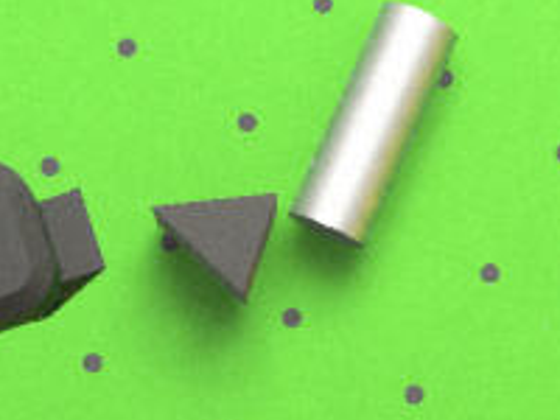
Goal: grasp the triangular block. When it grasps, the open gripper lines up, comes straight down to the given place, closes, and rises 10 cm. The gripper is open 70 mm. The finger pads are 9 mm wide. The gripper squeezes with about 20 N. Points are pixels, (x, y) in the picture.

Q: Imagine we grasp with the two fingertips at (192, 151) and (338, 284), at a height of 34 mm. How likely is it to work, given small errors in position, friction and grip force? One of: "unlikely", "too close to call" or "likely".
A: too close to call
